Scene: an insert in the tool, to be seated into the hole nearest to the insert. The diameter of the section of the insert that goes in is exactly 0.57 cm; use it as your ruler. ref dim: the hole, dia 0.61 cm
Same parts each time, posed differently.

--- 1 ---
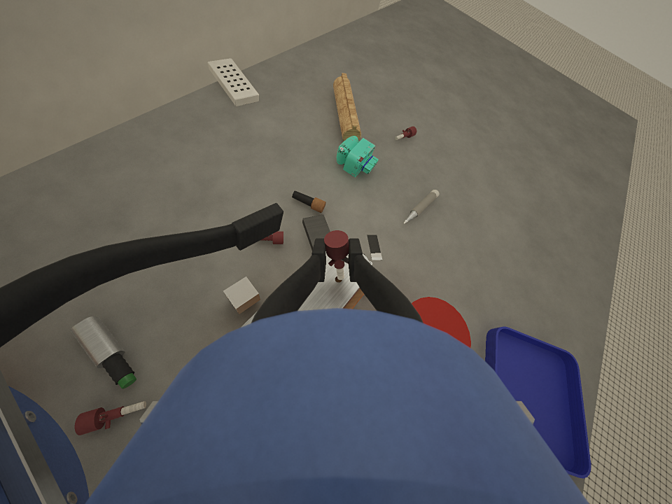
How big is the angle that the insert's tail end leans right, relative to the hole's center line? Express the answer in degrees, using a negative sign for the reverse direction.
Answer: -5

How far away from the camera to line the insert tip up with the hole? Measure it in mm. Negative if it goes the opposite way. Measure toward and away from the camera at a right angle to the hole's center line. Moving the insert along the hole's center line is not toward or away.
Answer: -0.1
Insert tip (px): (340, 277)

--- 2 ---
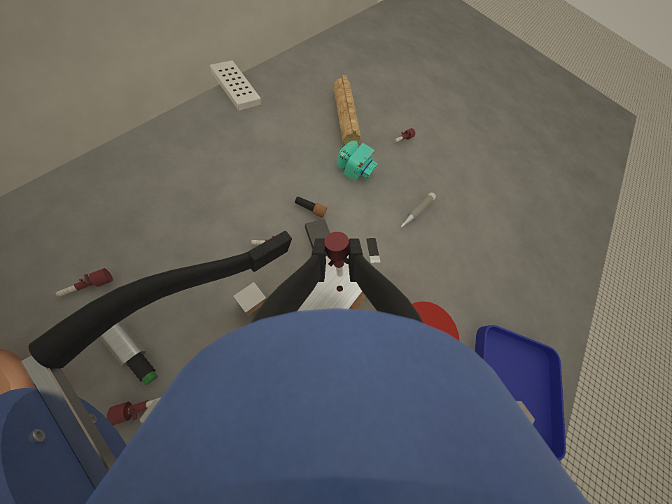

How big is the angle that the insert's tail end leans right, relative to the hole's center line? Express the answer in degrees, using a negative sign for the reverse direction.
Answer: -4

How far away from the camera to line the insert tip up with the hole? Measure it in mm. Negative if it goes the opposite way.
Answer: -1.2
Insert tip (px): (340, 273)

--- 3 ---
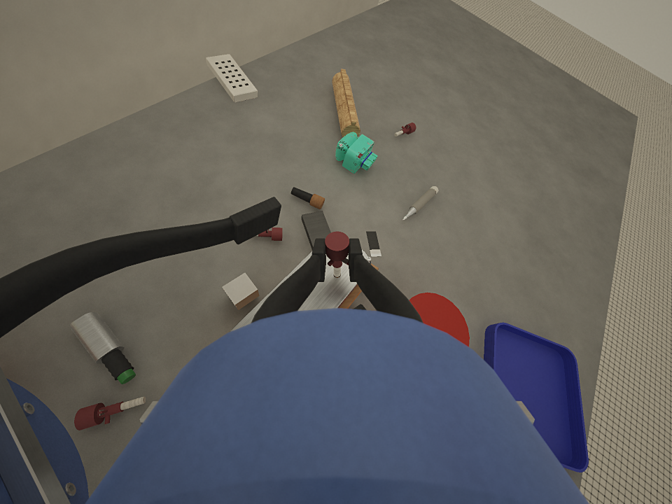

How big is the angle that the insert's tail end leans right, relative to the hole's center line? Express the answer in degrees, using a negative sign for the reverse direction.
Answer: 0

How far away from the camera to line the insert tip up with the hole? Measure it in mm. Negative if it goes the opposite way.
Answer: 0.0
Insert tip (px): (337, 274)

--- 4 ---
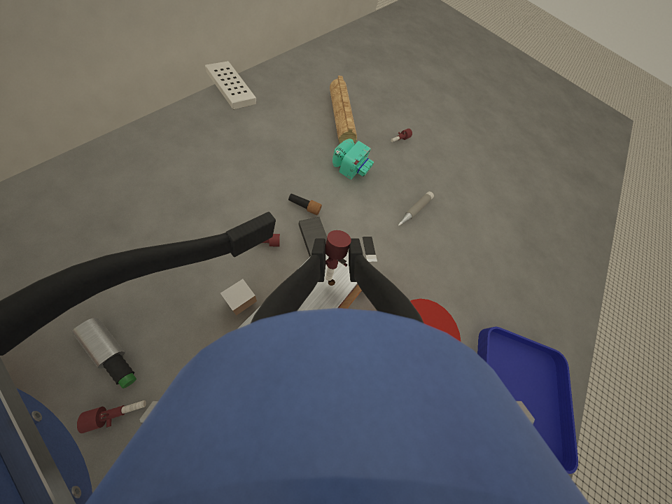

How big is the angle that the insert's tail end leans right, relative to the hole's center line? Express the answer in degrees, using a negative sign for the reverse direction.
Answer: 11

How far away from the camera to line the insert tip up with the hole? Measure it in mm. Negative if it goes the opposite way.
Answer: 1.8
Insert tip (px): (328, 278)

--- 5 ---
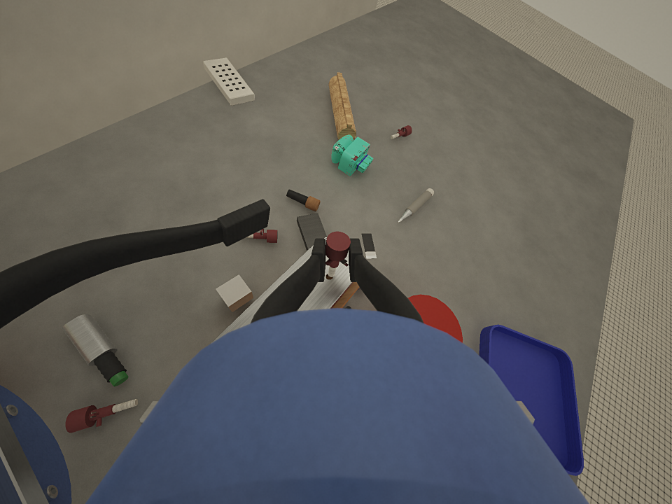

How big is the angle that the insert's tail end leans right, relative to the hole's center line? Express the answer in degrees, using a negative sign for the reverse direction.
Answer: 7

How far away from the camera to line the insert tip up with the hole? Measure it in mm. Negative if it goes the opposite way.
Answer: -0.9
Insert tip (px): (331, 274)

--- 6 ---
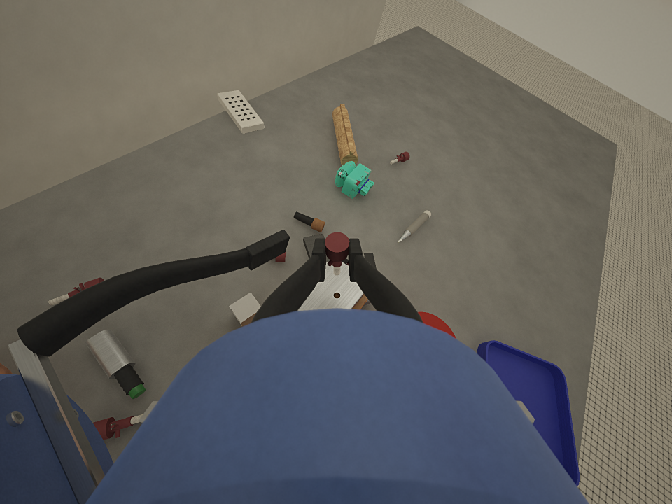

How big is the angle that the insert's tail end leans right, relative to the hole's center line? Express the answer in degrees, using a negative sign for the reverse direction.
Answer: 0

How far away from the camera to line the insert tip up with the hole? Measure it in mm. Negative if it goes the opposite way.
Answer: -5.1
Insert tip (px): (336, 272)

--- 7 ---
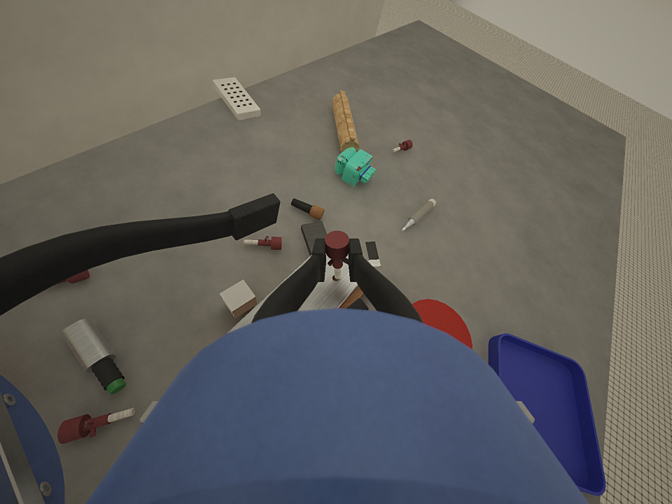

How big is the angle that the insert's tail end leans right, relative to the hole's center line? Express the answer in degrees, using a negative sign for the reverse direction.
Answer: -1

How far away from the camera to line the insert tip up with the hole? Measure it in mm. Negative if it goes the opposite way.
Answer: -0.9
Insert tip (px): (338, 276)

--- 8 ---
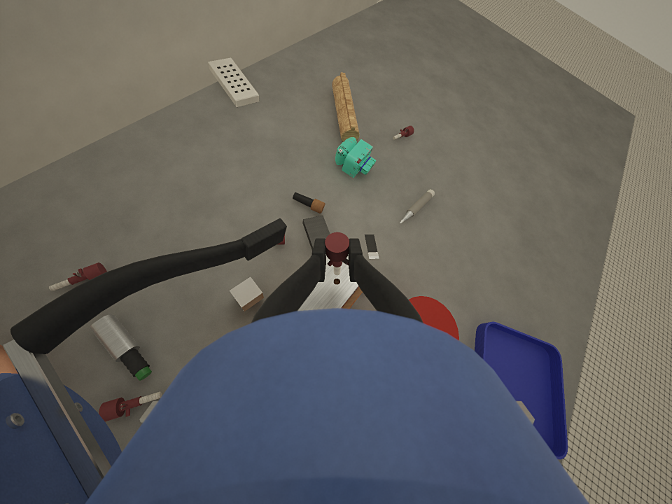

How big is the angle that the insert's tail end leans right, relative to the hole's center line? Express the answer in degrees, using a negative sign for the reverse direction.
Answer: 0

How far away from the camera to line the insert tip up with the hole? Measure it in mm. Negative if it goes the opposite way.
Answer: 1.2
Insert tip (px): (337, 272)
